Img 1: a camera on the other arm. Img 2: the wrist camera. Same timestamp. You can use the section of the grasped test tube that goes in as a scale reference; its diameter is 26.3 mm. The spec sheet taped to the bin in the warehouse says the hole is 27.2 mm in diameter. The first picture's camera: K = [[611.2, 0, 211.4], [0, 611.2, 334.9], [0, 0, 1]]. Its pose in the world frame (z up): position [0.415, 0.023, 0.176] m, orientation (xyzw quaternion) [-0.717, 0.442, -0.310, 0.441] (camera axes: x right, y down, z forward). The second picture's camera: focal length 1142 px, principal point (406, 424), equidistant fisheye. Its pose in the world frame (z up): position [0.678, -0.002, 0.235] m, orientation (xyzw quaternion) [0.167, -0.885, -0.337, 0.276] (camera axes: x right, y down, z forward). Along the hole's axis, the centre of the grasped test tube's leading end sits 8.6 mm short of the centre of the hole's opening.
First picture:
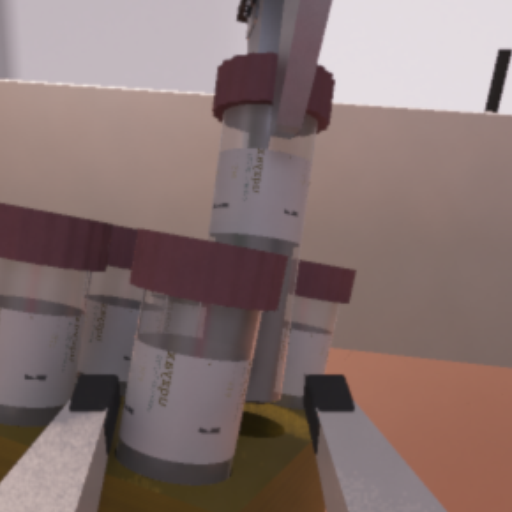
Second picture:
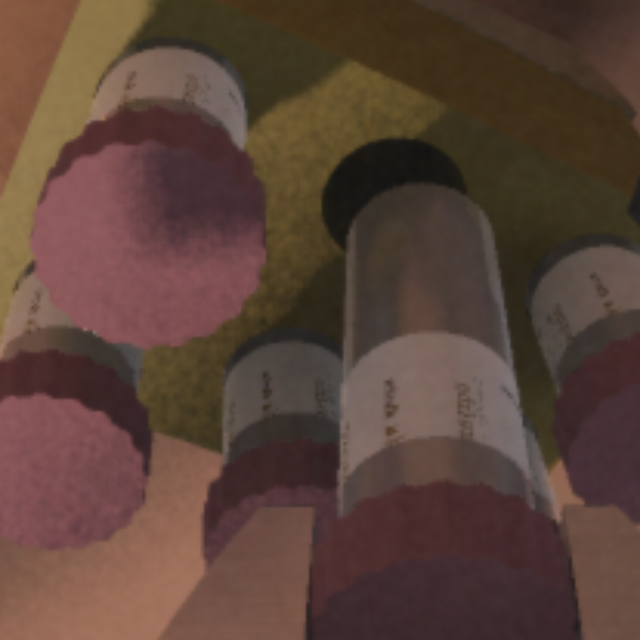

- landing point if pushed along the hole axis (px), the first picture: (229, 423)
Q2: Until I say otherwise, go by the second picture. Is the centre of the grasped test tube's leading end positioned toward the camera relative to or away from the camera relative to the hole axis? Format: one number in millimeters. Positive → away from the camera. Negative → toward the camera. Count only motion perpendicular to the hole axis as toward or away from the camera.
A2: 5
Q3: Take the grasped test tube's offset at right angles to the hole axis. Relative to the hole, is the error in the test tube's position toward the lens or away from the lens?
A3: Away from the lens
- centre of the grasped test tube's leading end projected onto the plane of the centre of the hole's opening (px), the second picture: (414, 221)
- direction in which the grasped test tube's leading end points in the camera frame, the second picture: [-0.02, -0.66, 0.75]
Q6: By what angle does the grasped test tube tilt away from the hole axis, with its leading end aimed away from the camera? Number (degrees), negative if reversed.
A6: -1
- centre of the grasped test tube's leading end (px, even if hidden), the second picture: (420, 244)
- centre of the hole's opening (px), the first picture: (240, 421)
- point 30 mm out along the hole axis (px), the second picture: (414, 289)
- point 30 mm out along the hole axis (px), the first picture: (259, 322)
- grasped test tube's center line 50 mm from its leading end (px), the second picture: (431, 427)
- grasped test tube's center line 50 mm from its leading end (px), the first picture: (257, 220)
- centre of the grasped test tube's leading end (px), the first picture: (234, 395)
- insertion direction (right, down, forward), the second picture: [-0.11, -0.62, 0.78]
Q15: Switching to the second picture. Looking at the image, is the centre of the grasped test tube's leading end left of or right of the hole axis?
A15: right
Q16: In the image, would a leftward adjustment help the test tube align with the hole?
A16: Yes
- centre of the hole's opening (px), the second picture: (394, 204)
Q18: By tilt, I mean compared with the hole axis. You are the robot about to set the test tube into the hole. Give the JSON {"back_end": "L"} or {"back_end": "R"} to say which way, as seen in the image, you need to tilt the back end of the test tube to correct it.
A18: {"back_end": "R"}
